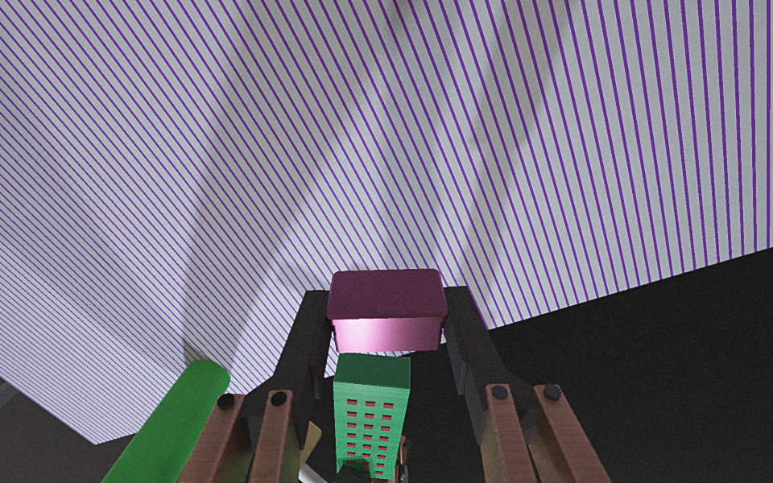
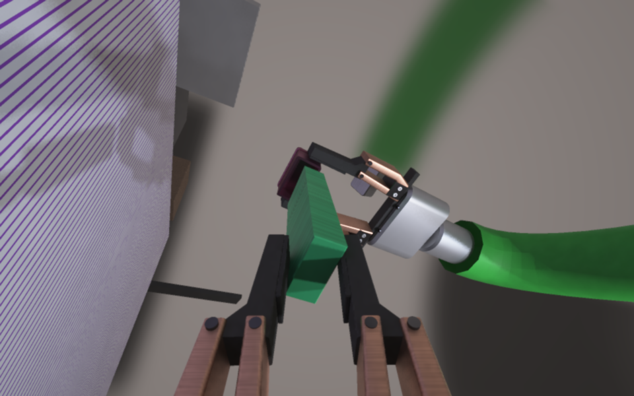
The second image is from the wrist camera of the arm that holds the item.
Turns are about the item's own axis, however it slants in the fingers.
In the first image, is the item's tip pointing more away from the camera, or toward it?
Toward
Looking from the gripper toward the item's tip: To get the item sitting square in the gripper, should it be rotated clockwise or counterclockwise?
Counterclockwise
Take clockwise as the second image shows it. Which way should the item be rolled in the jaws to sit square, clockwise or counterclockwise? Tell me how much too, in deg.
Counterclockwise, 23.8°
